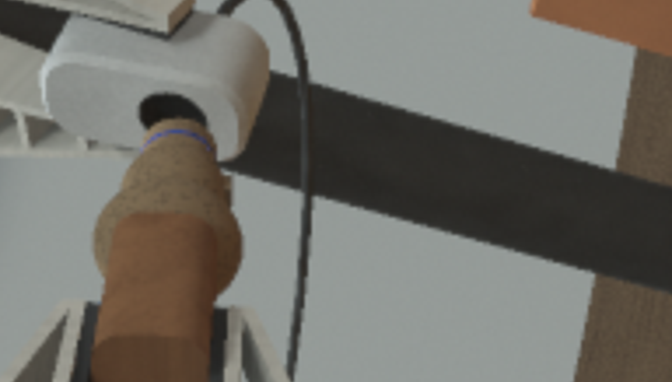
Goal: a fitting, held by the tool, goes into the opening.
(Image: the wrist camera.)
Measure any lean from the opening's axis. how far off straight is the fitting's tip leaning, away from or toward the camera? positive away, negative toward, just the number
+15°

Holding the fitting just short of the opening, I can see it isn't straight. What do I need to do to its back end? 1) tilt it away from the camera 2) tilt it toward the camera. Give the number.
1

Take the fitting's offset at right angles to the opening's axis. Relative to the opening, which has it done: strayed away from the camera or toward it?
toward

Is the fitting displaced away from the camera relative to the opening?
No

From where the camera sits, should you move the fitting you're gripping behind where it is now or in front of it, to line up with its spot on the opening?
Behind

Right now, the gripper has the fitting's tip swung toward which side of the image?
Left

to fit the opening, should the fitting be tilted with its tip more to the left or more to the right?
right

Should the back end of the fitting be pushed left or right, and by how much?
Left, 8°

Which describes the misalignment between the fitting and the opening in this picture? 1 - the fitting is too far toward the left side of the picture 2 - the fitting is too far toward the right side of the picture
2
